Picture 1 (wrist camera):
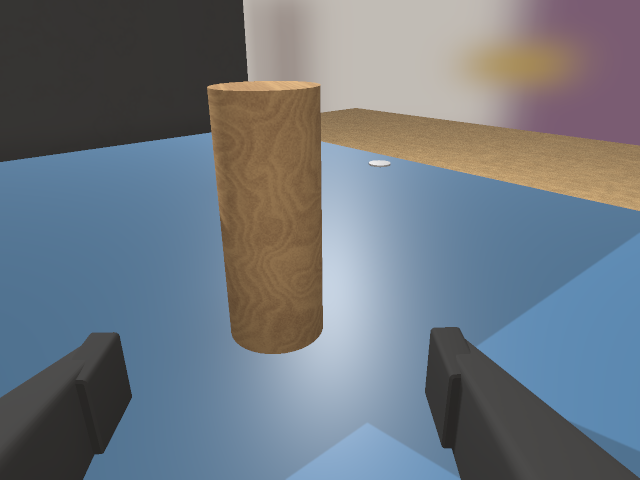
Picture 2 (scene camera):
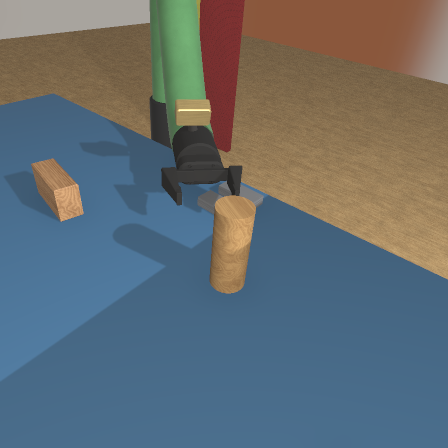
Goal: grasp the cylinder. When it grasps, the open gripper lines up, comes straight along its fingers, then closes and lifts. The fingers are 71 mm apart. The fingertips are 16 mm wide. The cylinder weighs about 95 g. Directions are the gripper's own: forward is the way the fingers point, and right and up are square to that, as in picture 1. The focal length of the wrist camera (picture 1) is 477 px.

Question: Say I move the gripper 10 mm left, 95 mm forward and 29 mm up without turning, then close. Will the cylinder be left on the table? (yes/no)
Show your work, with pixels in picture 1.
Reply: Open fingertips: (177, 153) and (356, 151)
Their height above the table: 84 mm
Way in: clear.
The fingers overlap it by 17 mm from their tips.
Width at the pads: 41 mm
Once gripped, the pads press on it about 10° from head-on.
Weight: about 95 g
Center of mass: (271, 218)
The pads can hold that.
Answer: no
